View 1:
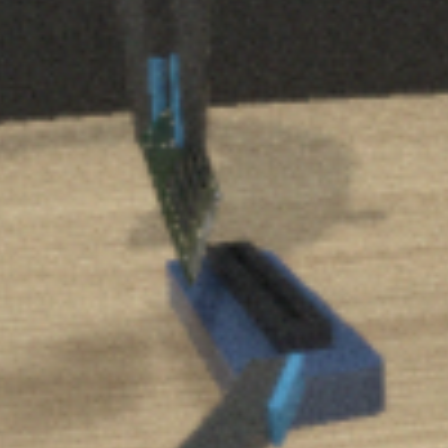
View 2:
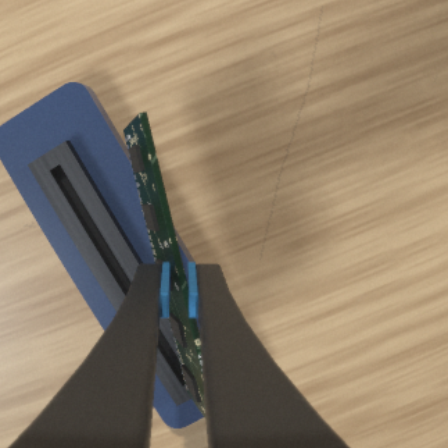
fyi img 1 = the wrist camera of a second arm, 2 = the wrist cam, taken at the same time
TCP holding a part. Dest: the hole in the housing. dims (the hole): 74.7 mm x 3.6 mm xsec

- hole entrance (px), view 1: (261, 278)
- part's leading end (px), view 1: (207, 237)
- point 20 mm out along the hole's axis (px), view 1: (256, 204)
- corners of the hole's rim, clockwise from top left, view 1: (225, 246), (236, 244), (307, 319), (292, 321)
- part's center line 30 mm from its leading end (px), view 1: (170, 127)
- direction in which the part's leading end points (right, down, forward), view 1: [0.25, 0.91, 0.33]
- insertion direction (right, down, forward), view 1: [0.02, 0.96, 0.27]
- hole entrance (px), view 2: (122, 279)
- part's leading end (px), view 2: (158, 264)
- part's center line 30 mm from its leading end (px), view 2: (179, 278)
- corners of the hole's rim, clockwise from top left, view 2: (49, 170), (59, 164), (192, 381), (182, 386)
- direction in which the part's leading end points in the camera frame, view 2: [-0.18, -0.01, 0.98]
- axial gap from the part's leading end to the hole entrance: 12.9 mm
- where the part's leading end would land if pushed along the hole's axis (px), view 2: (161, 254)
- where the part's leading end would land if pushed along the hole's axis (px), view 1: (210, 285)
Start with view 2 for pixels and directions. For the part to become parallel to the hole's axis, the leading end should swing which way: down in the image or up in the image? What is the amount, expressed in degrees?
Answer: up, 6°
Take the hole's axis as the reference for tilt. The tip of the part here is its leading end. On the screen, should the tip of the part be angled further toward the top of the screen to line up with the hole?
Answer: Yes
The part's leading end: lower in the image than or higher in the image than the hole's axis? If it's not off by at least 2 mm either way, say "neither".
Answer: higher
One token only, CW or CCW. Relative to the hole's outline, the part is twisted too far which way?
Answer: CW
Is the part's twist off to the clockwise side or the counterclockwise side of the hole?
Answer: clockwise
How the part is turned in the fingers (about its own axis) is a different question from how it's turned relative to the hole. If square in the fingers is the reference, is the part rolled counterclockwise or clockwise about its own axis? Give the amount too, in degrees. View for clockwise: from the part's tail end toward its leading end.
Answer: counterclockwise, 14°
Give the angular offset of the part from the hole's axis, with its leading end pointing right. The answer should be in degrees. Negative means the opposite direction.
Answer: -13
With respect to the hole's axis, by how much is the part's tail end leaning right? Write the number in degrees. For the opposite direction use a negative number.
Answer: +13
